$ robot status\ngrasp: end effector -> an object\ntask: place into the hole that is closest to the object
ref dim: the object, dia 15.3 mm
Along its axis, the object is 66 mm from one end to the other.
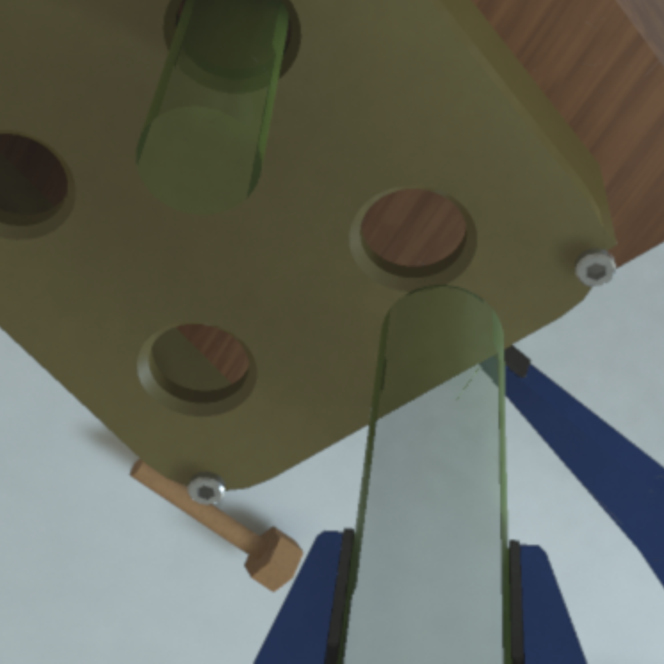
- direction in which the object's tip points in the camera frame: [0.08, -0.38, 0.92]
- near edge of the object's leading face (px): x=442, y=286
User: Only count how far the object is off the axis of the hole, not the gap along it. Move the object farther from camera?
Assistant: Yes
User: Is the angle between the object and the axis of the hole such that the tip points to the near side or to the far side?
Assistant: far side
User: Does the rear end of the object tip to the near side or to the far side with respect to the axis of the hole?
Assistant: near side
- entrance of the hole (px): x=413, y=239
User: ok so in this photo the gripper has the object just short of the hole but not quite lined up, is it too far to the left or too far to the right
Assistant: too far to the right
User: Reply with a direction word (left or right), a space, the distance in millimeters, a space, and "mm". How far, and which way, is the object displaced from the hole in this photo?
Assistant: right 3.8 mm
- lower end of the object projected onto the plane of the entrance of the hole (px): x=437, y=164
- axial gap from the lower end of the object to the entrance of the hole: 41.4 mm
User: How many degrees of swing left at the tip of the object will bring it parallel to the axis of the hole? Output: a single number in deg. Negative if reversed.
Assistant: +2.4
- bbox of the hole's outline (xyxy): [359, 194, 467, 283]
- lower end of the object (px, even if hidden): x=442, y=335
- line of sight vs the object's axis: 30.6°
